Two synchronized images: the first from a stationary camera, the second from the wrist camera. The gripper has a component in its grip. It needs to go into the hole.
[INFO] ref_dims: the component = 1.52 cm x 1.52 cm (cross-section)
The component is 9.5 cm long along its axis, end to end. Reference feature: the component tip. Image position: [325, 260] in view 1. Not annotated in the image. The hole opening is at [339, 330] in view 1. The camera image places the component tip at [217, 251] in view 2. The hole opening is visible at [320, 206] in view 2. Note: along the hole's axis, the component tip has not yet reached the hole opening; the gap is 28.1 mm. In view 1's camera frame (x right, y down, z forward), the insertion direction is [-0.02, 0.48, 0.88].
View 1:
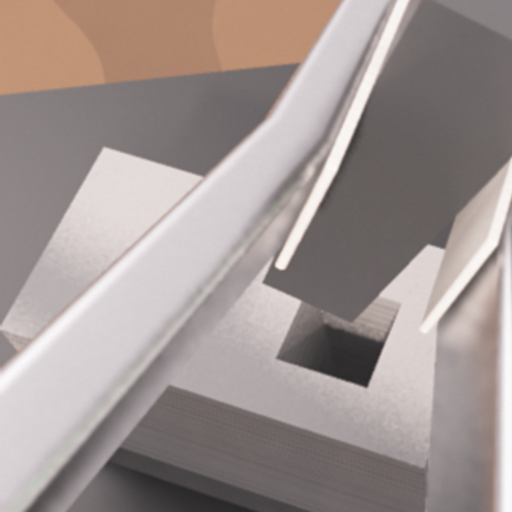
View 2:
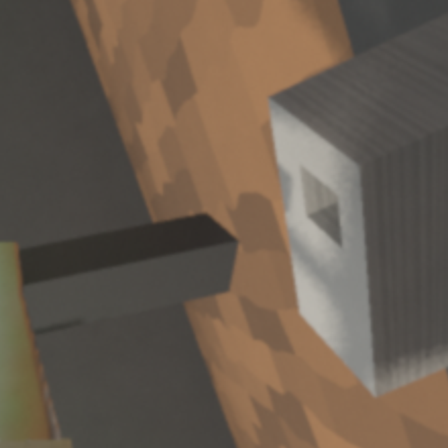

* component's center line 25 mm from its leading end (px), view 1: [359, 213]
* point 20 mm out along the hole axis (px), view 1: [328, 279]
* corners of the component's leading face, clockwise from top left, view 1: [299, 198], [386, 238], [351, 323], [261, 283]
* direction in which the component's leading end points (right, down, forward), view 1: [-0.31, 0.27, 0.91]
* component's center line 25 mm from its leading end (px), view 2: [128, 270]
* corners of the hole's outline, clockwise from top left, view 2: [299, 163], [337, 195], [342, 249], [306, 215]
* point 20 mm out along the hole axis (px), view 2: [247, 239]
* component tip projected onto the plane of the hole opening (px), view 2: [321, 205]
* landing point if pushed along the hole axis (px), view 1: [341, 334]

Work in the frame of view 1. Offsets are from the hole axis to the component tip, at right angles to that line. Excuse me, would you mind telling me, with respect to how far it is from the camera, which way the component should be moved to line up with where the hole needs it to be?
Farther from the camera

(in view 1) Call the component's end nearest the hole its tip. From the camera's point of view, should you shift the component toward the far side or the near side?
The far side

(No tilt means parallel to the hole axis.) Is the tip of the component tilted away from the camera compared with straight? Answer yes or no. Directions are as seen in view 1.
yes

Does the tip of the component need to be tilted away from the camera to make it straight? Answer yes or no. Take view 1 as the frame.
no

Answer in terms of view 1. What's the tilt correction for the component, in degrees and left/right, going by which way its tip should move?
14° right
